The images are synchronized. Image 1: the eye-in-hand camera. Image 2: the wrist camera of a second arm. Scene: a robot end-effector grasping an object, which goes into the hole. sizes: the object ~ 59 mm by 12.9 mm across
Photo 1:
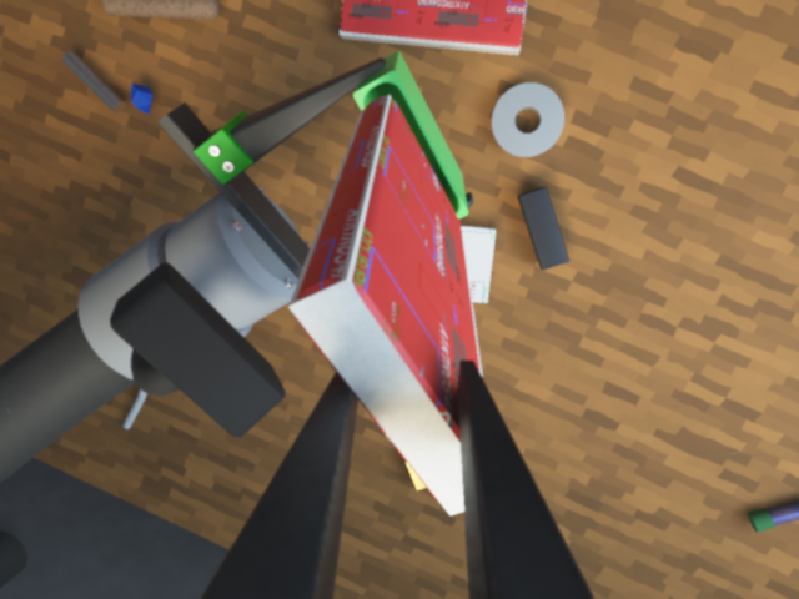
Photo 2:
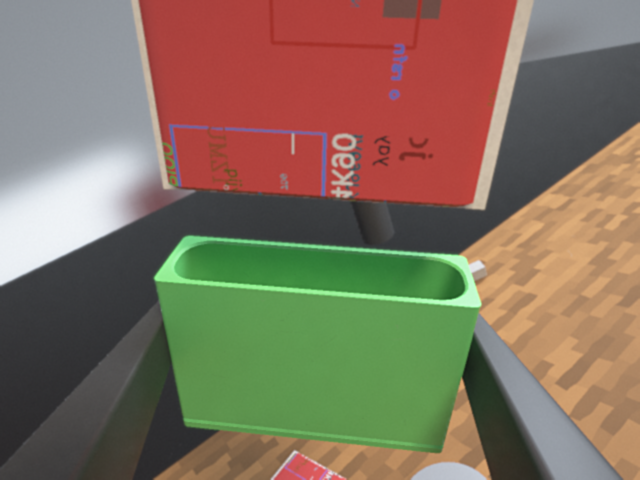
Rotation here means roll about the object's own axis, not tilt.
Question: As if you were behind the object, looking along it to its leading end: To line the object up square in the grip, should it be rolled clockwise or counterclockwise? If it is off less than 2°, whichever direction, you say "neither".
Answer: clockwise
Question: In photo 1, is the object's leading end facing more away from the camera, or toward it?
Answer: away
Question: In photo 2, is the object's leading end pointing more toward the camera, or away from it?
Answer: away
